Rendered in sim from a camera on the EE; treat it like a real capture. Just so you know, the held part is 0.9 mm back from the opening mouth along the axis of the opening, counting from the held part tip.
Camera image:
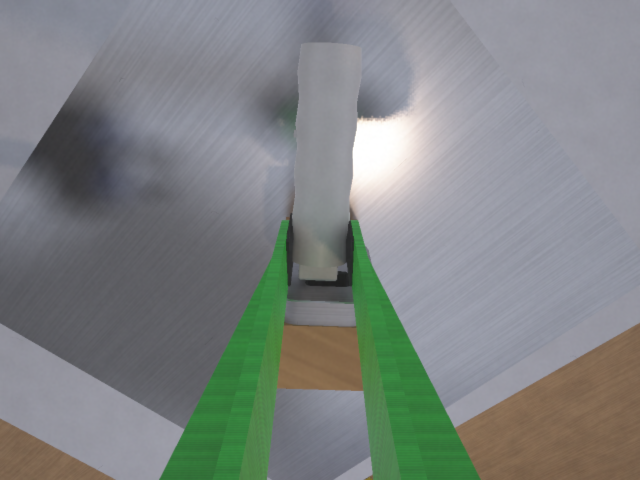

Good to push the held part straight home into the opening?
Not yet. Tilt the held part's rear end 9° closer to the camera, pivoting on its tip. Shift the held part 3.5 mm right. Then guide it straight in.
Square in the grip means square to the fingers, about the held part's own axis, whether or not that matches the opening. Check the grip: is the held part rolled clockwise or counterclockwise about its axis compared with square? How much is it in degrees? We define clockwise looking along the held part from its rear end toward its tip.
0°
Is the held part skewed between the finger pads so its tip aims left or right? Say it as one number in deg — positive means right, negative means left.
-3
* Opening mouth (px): (327, 278)
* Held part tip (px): (317, 275)
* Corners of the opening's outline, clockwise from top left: (307, 271), (346, 272), (347, 286), (307, 284)
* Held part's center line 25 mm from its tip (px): (321, 206)
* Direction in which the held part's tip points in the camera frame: [-0.06, 0.95, 0.30]
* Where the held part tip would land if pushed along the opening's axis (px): (317, 278)
